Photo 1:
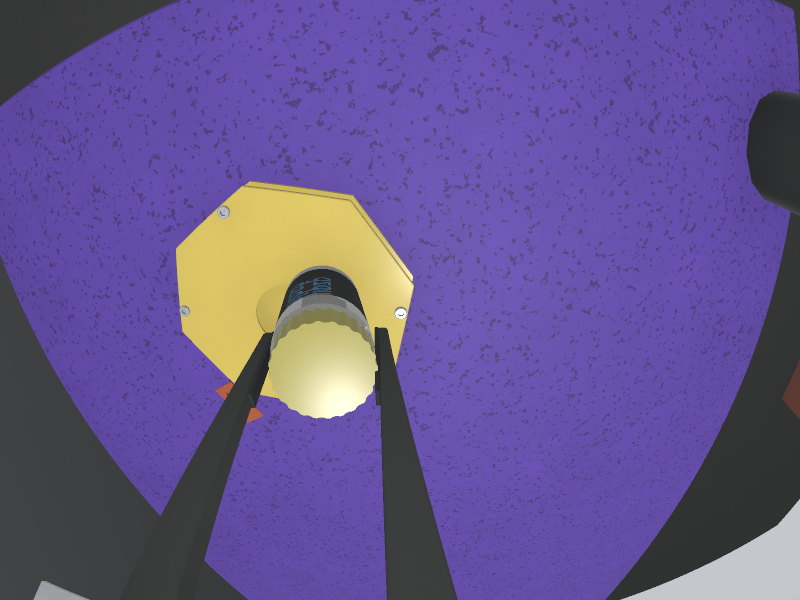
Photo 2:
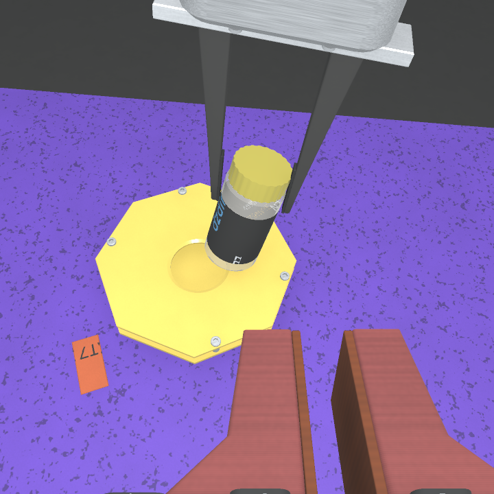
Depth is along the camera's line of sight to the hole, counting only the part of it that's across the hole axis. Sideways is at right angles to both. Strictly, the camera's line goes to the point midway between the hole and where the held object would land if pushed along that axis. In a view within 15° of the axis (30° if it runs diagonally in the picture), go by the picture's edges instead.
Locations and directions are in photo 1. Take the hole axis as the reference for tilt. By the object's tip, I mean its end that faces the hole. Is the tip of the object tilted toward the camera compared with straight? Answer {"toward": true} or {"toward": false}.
{"toward": false}
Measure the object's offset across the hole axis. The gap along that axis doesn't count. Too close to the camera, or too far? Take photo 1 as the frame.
Too close.
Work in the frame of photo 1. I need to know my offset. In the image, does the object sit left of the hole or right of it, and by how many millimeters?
Right of it, 11.5 mm
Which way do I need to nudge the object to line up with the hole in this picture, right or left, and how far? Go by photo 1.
Left, 11.5 mm
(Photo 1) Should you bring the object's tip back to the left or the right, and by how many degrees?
The right, 4.6°
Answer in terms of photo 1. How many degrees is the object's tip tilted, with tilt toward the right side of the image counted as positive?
-4.6°
